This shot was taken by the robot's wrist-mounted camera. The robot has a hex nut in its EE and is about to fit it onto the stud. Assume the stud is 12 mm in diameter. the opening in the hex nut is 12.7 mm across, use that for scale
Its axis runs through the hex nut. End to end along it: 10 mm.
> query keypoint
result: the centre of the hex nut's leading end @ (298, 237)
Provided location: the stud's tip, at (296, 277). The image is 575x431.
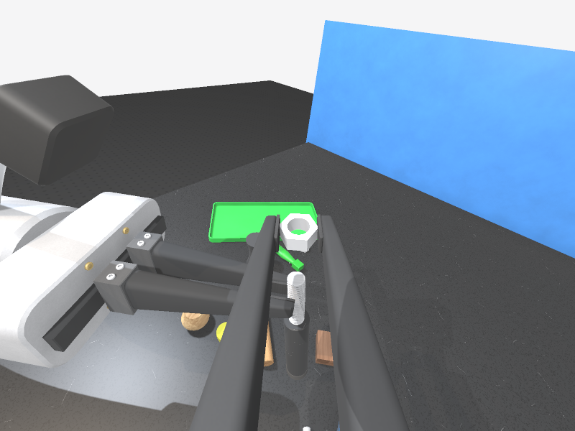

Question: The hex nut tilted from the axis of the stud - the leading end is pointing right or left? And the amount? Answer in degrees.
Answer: 0°
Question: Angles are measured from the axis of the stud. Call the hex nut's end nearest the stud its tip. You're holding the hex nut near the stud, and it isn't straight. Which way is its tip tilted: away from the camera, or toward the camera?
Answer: away
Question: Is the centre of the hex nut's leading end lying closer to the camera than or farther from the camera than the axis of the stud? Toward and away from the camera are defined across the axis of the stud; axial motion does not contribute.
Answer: Farther
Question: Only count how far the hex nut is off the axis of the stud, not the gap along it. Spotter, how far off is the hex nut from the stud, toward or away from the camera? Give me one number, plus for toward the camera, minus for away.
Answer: -6.1 mm
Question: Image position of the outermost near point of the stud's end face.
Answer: (296, 285)
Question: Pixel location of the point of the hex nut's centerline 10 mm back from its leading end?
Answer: (298, 226)
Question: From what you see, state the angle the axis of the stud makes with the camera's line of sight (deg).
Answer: 40°
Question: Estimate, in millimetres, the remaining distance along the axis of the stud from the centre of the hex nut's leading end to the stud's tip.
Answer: 28.5 mm
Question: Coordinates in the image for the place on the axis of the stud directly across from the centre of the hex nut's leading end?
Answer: (295, 244)
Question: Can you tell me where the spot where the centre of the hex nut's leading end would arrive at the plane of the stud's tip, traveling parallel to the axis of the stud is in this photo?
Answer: (298, 270)
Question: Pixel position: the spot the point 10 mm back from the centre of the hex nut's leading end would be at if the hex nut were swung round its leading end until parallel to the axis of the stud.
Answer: (298, 224)
